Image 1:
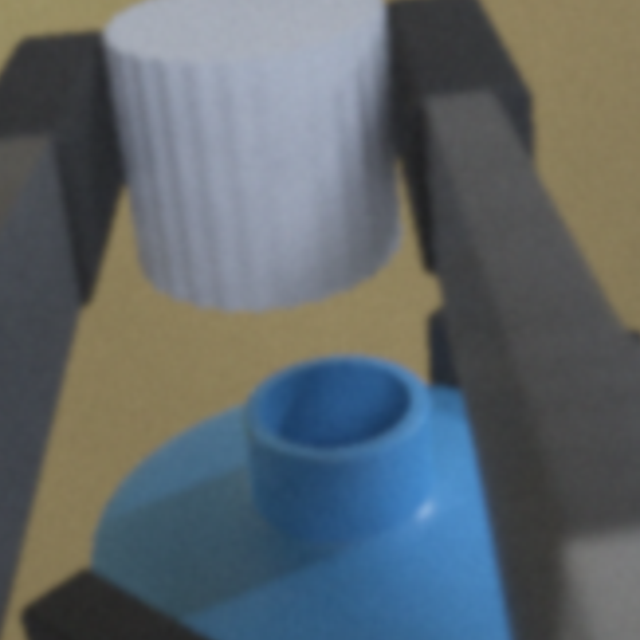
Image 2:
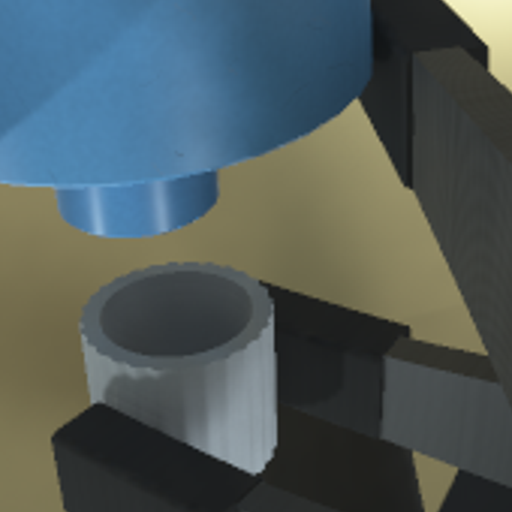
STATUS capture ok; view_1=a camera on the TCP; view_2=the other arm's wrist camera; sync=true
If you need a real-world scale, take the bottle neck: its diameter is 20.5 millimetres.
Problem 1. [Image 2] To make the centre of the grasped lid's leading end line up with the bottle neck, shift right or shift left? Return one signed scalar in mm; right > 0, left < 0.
-3.4
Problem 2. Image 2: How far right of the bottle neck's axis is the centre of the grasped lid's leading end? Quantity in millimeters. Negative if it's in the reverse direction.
3.4
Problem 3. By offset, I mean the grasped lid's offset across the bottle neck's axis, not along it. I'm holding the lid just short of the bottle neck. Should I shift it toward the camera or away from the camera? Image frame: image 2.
I should shift it toward the camera.
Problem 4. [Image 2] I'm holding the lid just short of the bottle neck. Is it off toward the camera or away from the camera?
It's off away from the camera.
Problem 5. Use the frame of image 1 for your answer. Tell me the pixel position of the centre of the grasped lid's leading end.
(270, 244)
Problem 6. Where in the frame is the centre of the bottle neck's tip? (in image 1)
(335, 403)
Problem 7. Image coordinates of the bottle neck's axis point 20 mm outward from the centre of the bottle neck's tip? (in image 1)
(319, 244)
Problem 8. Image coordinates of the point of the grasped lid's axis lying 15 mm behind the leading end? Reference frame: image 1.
(254, 109)
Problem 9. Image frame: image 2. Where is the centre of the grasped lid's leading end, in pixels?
(176, 311)
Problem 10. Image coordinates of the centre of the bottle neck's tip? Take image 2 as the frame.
(138, 199)
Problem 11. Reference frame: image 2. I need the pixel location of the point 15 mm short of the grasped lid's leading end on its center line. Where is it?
(183, 393)
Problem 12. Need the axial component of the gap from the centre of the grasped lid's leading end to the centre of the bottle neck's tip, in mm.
20.5
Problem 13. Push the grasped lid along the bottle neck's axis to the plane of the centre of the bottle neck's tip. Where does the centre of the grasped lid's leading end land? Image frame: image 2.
(164, 183)
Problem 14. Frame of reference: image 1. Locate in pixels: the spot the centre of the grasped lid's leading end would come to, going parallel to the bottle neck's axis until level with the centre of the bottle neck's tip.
(288, 407)
